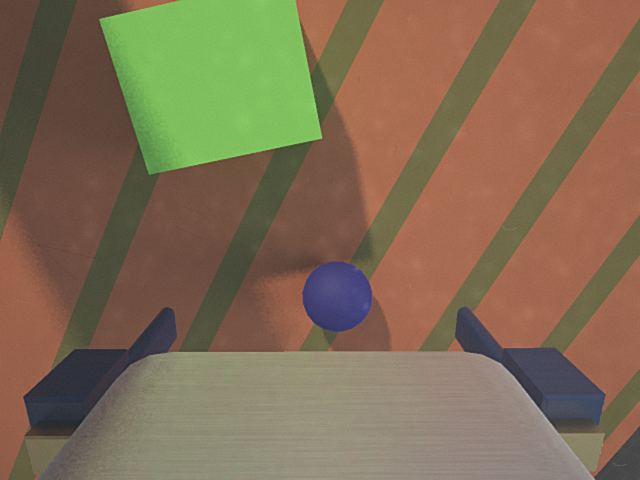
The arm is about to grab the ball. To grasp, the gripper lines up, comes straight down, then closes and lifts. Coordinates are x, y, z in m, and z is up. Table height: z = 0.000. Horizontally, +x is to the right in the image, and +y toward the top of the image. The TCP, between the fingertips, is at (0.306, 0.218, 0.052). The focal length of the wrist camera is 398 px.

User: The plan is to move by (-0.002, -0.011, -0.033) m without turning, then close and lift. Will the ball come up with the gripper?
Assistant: Yes

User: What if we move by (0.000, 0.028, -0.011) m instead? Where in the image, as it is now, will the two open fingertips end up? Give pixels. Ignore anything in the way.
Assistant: (178, 245) and (453, 245)

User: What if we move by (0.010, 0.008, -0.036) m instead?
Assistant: (222, 271) and (453, 270)

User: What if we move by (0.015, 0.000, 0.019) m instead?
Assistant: (201, 350) and (518, 349)

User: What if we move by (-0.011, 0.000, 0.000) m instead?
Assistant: (146, 324) and (426, 323)

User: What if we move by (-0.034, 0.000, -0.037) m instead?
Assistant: (130, 286) and (357, 286)

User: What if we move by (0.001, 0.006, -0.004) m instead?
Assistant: (179, 306) and (456, 305)

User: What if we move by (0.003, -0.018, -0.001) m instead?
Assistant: (188, 363) and (458, 363)

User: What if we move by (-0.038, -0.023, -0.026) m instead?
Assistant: (116, 341) and (350, 341)
